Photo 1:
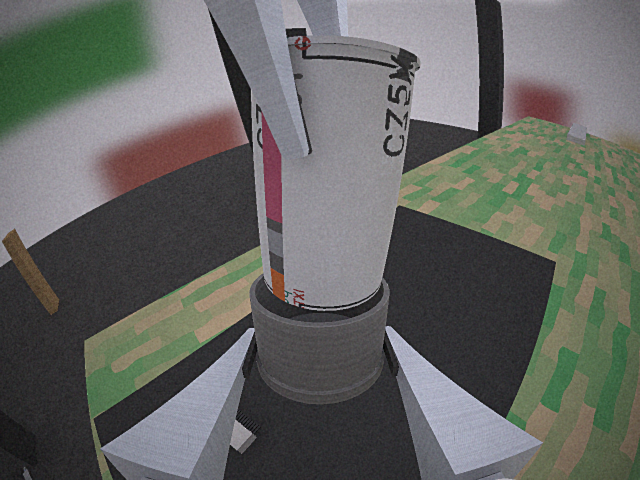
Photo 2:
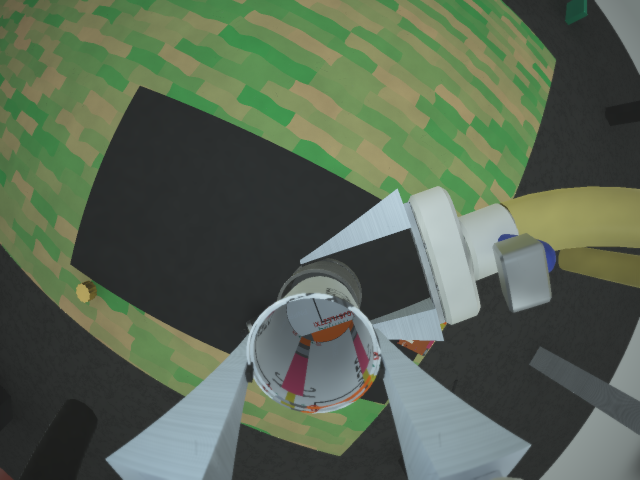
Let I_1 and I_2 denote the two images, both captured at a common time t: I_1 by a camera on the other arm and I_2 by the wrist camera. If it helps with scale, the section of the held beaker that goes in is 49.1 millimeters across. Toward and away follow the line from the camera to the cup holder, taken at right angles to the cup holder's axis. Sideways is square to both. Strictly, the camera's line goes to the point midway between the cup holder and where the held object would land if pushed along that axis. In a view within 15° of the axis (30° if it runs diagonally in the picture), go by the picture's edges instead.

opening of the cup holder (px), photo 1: (319, 285)
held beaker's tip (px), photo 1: (322, 272)
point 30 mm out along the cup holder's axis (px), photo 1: (318, 219)
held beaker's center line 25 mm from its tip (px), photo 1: (325, 216)
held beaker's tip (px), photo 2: (320, 310)
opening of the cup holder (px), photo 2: (316, 310)
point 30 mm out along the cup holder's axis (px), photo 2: (309, 325)
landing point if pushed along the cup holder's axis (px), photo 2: (321, 306)
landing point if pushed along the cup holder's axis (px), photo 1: (322, 290)
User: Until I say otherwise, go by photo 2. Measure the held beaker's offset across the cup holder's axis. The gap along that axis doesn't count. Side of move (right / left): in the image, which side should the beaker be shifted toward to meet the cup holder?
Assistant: Left
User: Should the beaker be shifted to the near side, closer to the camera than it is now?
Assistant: No
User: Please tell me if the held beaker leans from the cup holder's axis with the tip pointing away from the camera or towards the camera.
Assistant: away
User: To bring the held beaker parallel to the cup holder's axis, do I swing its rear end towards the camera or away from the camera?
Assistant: away
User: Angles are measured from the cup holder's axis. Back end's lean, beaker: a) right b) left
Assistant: a
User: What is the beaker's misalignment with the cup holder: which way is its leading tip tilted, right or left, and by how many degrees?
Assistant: Left, 4 degrees
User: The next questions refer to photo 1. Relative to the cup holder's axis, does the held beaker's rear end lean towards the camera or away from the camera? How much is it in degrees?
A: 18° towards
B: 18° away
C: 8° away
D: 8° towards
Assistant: D
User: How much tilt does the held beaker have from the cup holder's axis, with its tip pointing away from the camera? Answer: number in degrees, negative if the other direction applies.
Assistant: 8
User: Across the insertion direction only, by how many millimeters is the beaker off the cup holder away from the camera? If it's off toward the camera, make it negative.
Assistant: -5 mm
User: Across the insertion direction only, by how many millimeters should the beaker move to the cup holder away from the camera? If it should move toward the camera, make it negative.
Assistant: +5 mm
